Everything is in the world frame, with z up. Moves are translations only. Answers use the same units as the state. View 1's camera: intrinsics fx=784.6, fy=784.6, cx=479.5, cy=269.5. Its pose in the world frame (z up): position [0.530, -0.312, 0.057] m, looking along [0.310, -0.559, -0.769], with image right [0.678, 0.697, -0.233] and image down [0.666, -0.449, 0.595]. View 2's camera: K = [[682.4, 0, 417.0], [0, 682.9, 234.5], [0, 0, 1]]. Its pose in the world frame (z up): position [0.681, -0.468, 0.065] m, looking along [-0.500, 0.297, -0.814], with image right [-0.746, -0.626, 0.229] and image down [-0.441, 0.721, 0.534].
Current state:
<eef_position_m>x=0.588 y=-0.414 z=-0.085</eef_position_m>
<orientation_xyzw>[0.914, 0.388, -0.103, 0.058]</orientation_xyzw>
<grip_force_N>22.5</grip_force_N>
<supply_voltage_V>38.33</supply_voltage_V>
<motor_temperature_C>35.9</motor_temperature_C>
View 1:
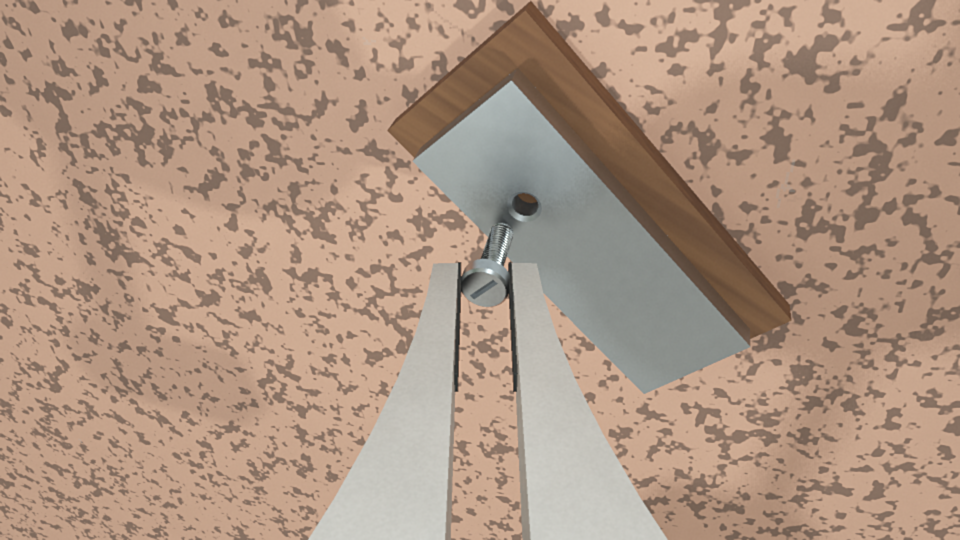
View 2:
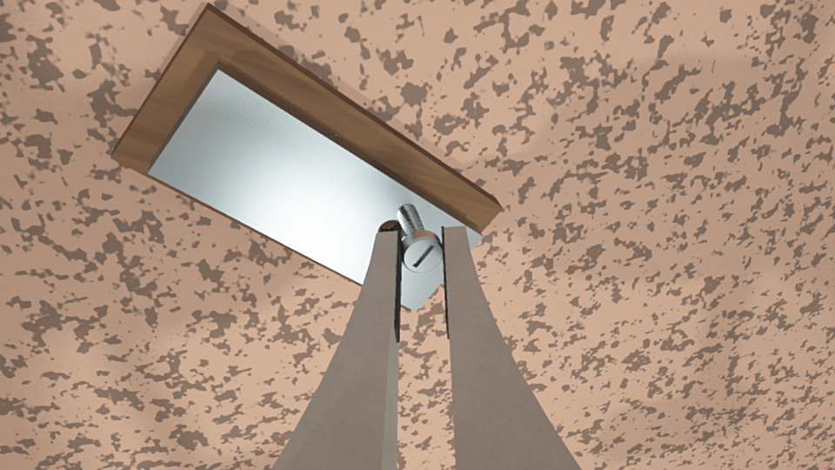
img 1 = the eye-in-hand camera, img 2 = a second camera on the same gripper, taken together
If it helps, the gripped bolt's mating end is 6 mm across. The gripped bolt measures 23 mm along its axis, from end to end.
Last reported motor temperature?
35.9 C
